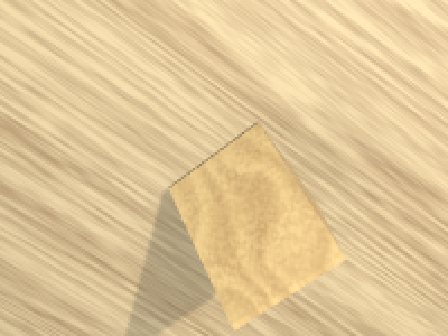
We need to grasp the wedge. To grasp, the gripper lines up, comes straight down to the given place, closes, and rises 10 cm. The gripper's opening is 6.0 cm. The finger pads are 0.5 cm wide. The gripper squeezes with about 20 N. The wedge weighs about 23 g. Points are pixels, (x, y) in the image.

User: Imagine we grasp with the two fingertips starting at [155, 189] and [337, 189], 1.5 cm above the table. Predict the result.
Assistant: It slips out as the fingers close.
